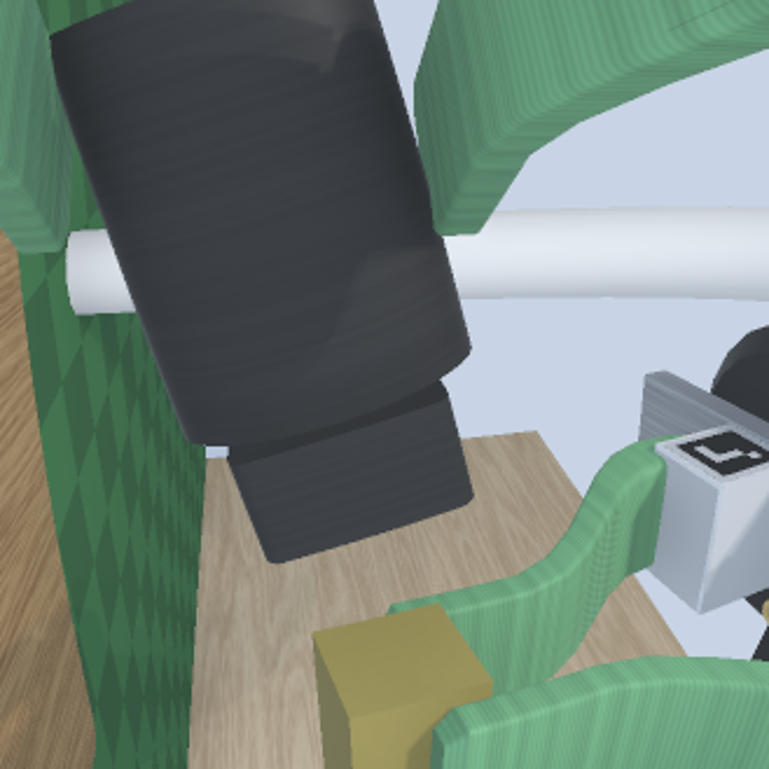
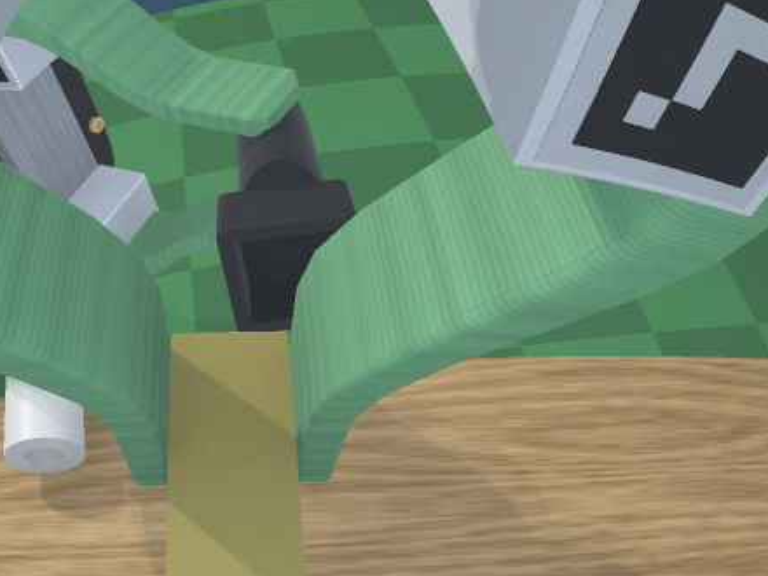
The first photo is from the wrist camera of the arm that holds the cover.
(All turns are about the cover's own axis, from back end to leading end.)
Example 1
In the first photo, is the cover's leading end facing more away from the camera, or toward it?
Away

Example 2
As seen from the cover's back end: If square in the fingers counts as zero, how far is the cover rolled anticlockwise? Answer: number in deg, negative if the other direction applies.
0
